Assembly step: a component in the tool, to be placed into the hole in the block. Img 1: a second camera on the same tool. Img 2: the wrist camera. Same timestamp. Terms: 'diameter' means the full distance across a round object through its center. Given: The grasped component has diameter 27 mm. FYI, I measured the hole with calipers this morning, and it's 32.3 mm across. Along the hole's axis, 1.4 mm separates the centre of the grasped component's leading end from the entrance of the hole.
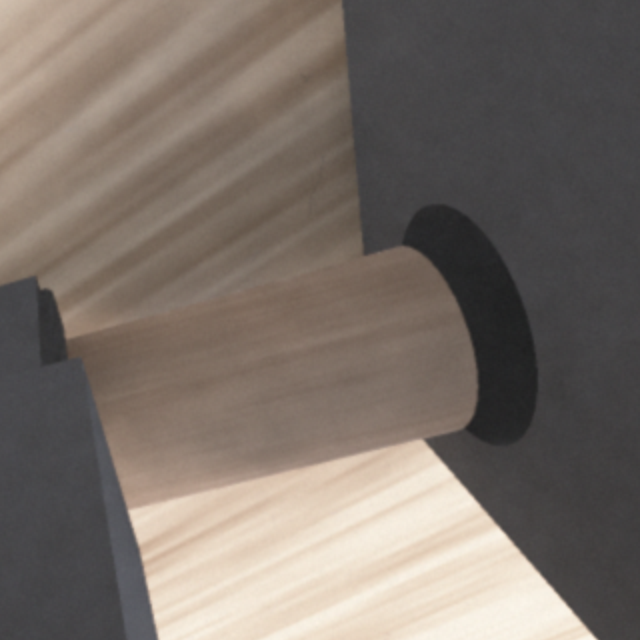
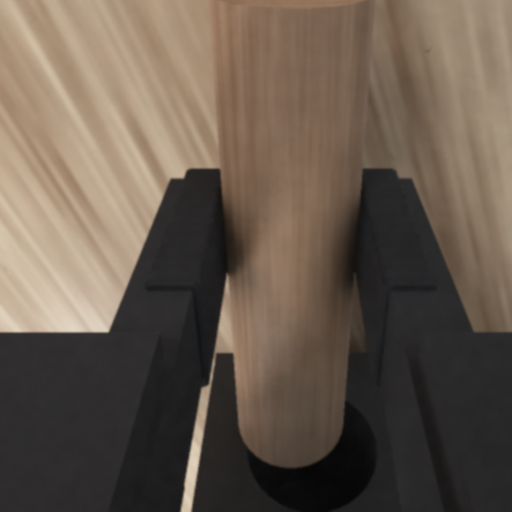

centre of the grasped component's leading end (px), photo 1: (422, 338)
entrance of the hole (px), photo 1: (458, 325)
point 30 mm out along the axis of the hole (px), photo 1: (228, 384)
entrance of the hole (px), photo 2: (311, 445)
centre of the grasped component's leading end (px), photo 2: (290, 416)
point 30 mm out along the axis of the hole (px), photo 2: (314, 360)
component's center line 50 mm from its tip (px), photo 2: (291, 266)
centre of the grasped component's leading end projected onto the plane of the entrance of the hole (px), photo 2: (290, 420)
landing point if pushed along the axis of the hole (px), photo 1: (432, 335)
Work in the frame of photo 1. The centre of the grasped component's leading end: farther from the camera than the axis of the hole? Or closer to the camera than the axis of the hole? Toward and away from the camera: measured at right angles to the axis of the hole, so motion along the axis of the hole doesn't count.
farther
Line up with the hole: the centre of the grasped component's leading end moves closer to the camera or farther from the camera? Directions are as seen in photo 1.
closer
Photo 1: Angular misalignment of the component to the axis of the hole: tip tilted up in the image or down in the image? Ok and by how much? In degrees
0°
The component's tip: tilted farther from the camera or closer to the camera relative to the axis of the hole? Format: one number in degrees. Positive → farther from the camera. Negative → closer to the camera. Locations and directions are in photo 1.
1
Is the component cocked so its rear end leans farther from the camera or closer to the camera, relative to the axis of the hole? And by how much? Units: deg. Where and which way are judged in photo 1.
closer, 1°
